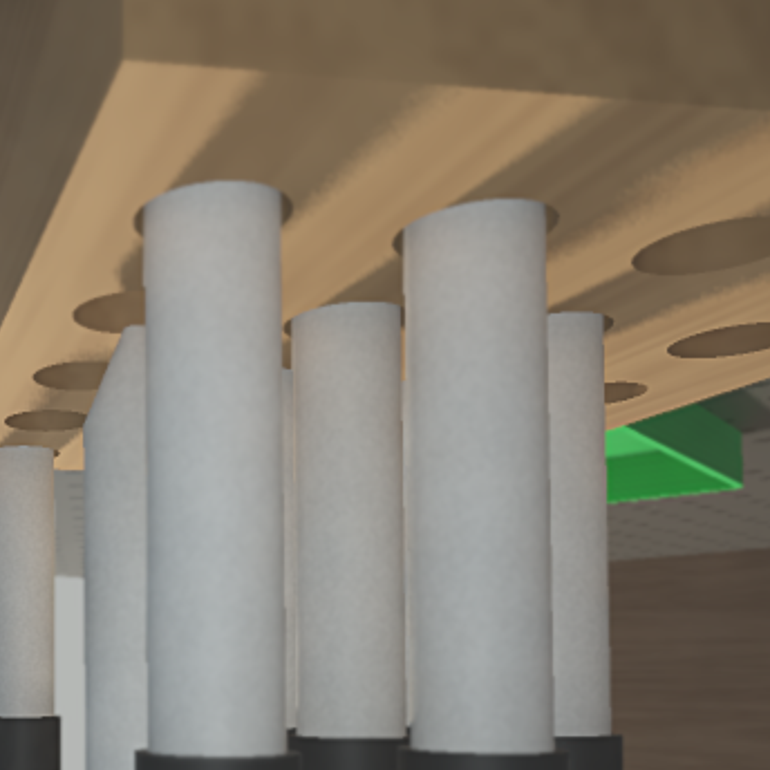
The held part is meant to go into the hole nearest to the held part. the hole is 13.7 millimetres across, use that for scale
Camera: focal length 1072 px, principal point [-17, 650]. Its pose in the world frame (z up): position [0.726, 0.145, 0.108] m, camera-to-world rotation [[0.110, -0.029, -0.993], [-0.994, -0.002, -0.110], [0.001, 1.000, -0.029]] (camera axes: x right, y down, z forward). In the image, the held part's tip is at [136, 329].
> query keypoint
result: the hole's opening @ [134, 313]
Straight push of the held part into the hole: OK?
No. Shift the held part 1 mm away from the camera. Then slide it straight in.
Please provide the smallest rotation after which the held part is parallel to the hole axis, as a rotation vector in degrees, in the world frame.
[0, 0, 0]
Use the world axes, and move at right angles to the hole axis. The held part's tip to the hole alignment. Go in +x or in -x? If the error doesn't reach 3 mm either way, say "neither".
neither
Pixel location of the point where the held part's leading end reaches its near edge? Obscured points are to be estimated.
[136, 325]
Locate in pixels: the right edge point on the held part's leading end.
[149, 329]
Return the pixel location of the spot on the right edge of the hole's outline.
[198, 310]
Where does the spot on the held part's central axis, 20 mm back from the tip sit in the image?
[137, 513]
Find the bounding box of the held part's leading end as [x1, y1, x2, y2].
[123, 325, 149, 333]
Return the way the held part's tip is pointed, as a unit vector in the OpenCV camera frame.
[0.00, -1.00, 0.02]
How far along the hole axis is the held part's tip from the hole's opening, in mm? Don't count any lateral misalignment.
2 mm
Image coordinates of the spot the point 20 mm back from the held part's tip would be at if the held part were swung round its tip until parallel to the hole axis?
[137, 512]
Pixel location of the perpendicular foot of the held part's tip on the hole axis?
[134, 332]
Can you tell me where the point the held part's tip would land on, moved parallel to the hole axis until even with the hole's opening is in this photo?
[136, 310]
